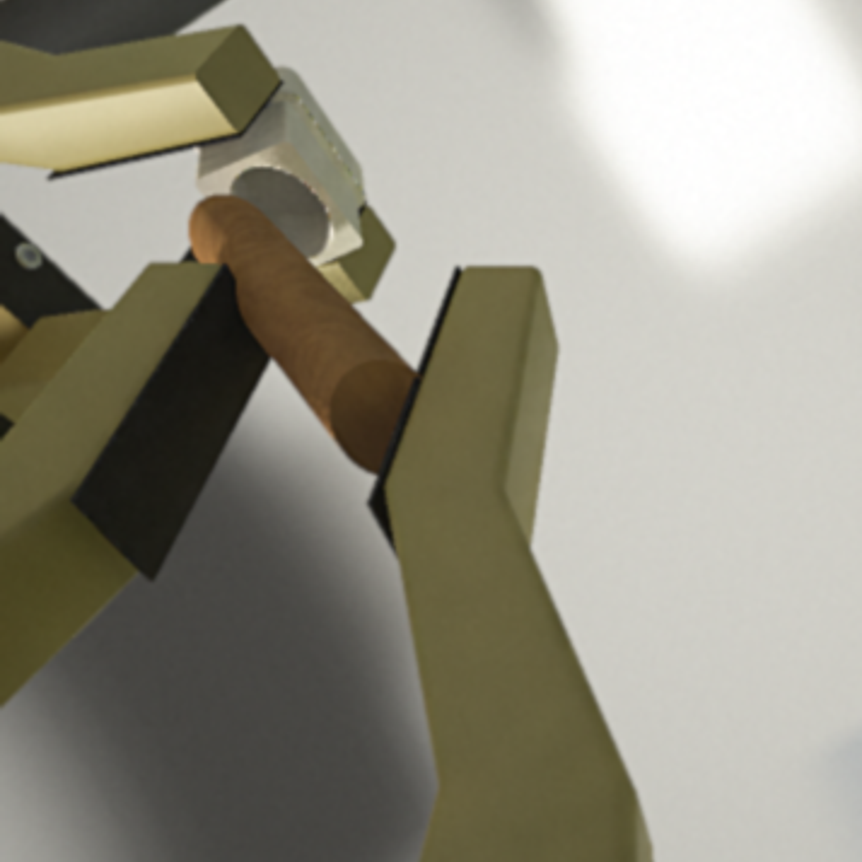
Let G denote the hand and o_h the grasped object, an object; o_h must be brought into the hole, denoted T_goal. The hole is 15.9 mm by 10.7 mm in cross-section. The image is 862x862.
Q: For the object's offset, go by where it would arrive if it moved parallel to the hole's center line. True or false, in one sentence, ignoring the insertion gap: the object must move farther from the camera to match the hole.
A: False, it must not move farther from the camera.

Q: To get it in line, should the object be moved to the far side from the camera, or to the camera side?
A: To the camera side, 2.9 mm.

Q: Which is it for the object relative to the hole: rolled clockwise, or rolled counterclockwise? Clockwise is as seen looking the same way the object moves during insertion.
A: Clockwise

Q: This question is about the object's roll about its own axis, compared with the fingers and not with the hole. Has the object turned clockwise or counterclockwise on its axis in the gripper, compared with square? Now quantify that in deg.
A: Counterclockwise, 13°

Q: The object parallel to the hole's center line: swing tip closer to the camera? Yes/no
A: Yes

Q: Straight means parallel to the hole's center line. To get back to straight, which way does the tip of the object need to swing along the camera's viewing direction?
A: Toward the camera

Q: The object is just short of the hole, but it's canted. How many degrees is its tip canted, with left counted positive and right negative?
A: +16°

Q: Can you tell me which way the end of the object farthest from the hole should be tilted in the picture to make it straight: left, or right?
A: Left
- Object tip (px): (238, 244)
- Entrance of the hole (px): (283, 214)
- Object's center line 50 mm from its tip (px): (383, 414)
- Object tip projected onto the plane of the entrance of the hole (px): (238, 230)
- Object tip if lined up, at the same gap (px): (283, 229)
